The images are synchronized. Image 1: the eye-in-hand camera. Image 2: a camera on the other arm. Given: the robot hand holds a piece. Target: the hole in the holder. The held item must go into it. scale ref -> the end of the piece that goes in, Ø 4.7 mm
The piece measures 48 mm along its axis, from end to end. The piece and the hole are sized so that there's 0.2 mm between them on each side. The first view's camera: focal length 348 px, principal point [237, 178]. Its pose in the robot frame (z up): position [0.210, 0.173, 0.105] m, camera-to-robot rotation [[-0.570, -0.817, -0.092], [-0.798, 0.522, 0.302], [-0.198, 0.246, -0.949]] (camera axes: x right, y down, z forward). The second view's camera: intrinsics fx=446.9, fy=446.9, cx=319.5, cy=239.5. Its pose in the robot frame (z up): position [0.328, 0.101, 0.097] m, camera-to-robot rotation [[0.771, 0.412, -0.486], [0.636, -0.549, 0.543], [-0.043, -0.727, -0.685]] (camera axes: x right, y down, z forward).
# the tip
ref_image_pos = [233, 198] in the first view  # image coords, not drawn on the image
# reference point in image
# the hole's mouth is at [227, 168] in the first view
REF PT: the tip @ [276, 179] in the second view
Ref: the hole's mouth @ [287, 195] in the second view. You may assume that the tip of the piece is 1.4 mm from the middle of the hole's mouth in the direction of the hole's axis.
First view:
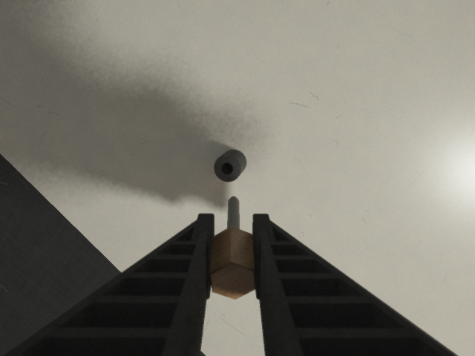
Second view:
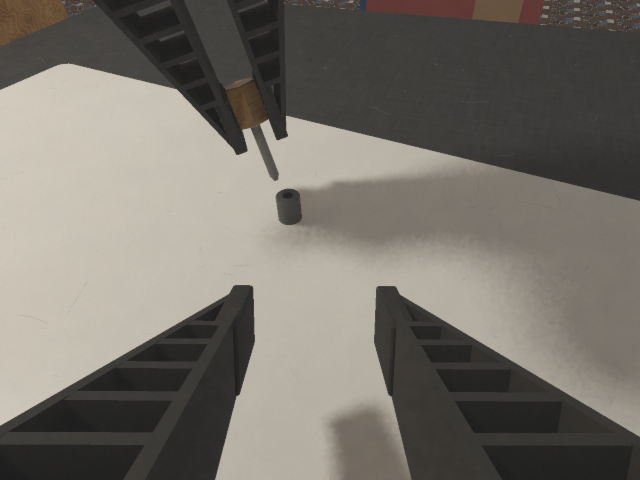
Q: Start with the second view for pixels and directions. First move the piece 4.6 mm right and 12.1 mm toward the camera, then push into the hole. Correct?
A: No. Tilt the piece's back end 13 degrees right and 12 degrees toward the camera, pivoting on its tip. Then make that move, and slide it straight in.
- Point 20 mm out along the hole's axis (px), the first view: [214, 180]
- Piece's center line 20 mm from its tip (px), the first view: [233, 226]
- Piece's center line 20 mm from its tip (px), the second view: [261, 142]
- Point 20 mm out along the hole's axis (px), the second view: [283, 159]
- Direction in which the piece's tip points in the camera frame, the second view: [0.29, 0.80, 0.52]
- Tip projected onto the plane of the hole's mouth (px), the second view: [276, 181]
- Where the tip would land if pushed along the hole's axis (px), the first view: [234, 197]
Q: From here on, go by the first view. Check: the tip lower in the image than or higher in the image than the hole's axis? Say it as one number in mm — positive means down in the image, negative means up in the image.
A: 12.5
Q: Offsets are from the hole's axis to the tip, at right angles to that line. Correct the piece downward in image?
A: No
